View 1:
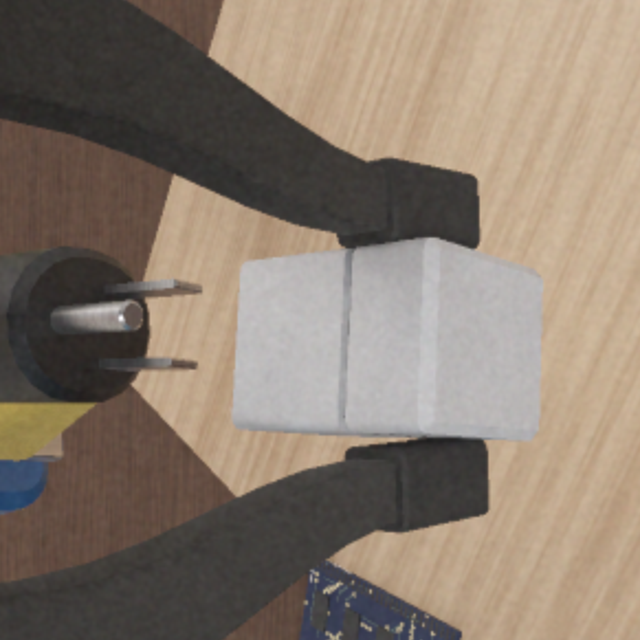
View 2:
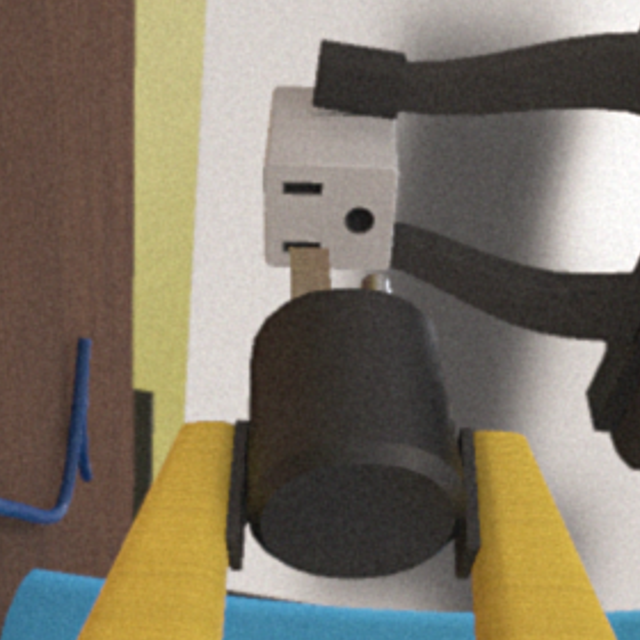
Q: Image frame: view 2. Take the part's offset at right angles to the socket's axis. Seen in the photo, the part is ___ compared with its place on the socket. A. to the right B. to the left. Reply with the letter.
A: A
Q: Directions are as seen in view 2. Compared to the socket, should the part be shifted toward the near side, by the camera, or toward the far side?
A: Toward the far side, 6.0 mm.
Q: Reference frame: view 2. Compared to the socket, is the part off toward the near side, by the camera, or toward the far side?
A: Toward the near side, 6.0 mm.
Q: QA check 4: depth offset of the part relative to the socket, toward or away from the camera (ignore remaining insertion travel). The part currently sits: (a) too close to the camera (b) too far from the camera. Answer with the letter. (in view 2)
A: a
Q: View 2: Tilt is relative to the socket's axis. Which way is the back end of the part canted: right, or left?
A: It's canted right.
